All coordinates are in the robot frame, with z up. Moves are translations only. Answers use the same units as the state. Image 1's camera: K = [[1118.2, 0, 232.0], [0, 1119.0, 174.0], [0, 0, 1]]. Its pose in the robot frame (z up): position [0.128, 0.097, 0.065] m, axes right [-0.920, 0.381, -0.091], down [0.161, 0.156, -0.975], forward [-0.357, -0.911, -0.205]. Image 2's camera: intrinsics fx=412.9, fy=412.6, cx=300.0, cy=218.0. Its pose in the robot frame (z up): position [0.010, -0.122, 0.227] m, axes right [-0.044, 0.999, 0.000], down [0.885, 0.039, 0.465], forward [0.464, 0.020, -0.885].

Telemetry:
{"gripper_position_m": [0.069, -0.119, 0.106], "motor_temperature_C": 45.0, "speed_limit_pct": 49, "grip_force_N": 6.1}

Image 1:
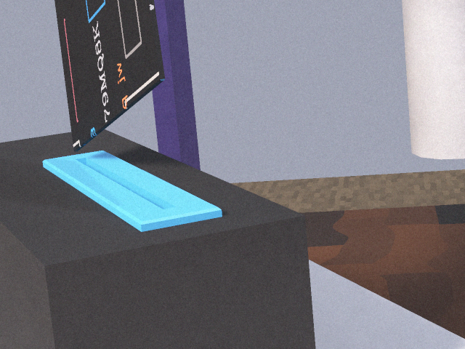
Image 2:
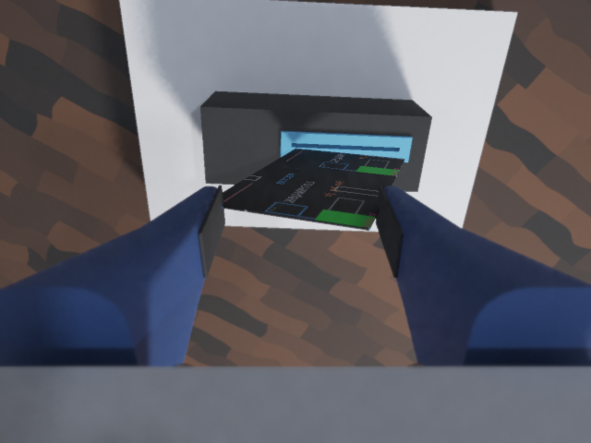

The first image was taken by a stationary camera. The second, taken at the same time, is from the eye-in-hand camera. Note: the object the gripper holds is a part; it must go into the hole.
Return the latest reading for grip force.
6.1 N

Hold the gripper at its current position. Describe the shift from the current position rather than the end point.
[0.000, 0.000, 0.000]
